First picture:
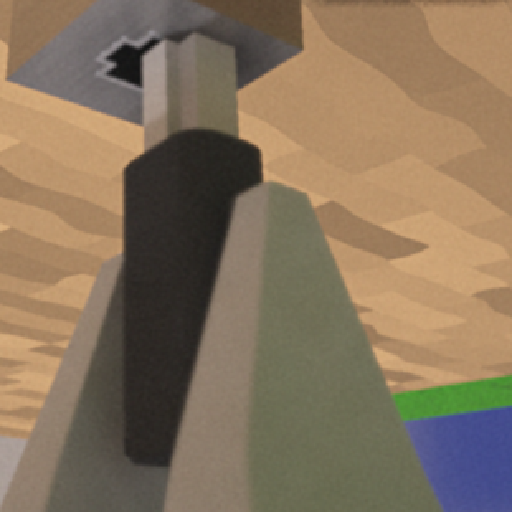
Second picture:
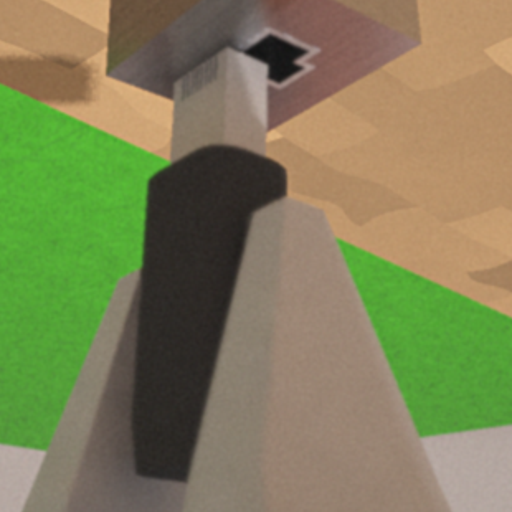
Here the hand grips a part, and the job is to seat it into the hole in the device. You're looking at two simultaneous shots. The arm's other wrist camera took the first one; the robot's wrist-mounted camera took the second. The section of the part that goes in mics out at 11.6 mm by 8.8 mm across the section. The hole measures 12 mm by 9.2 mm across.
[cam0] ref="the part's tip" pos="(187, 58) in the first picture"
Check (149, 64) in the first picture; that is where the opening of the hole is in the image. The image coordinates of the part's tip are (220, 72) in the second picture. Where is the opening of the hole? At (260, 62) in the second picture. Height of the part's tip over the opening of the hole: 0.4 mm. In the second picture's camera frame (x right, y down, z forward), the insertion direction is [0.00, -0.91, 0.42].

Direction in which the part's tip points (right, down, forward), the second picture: [0.03, -0.91, 0.42]

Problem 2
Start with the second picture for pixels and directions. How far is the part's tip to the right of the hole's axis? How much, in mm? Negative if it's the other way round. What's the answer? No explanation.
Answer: -5.3

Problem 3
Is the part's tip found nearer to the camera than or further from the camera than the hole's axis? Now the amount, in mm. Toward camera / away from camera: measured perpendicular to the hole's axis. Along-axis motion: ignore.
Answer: Further, 1.8 mm
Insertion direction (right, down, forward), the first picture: [0.00, -0.91, 0.42]
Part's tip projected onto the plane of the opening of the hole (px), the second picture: (220, 70)
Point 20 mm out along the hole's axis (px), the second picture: (263, 201)
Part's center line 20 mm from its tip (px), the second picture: (214, 211)
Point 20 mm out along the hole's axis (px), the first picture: (145, 199)
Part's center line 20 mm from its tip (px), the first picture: (192, 195)
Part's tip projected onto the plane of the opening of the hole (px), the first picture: (187, 56)

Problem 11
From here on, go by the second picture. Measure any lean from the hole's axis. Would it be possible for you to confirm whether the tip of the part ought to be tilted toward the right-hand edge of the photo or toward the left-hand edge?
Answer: It ought to be tilted toward the left-hand edge.
